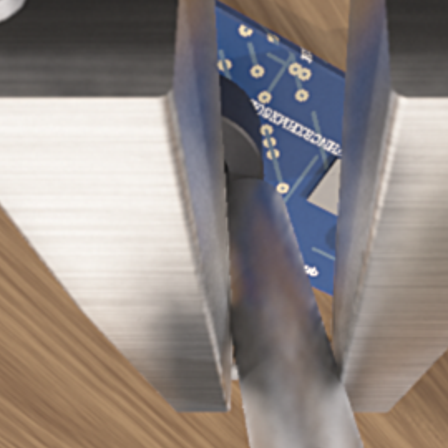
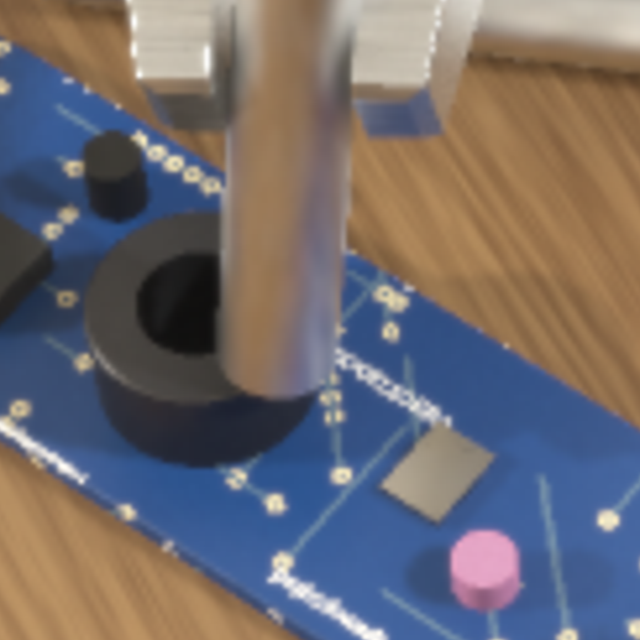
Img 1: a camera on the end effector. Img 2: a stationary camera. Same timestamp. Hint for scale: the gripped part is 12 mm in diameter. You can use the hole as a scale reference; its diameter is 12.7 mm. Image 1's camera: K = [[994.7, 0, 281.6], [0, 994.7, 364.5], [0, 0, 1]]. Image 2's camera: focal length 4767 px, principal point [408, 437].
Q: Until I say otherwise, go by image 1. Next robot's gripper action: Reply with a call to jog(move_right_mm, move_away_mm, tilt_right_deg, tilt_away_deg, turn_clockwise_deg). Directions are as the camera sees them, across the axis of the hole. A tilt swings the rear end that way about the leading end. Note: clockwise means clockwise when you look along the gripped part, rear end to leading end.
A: jog(-9.2, -5.8, -5, 10, 0)
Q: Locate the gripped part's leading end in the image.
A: [248, 213]
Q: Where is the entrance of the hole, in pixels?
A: [189, 177]
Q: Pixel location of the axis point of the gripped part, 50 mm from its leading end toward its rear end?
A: [292, 393]
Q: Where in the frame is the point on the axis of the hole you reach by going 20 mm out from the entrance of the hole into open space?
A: [186, 256]
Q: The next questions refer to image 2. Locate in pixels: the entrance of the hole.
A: [197, 303]
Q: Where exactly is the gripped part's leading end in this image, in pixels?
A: [277, 353]
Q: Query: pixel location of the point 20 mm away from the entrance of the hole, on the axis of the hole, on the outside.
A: [179, 192]
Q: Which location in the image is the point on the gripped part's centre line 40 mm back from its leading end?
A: [293, 70]
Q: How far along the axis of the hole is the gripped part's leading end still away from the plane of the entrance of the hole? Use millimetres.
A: 1 mm
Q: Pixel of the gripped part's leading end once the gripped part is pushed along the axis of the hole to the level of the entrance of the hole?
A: [278, 360]
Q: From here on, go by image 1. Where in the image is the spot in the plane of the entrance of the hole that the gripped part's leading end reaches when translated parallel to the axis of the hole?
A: [247, 208]
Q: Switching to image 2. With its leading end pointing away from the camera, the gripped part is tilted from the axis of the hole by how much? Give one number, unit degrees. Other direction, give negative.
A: -8.7
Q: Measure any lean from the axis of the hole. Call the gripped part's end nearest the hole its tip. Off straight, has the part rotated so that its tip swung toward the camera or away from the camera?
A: Toward the camera
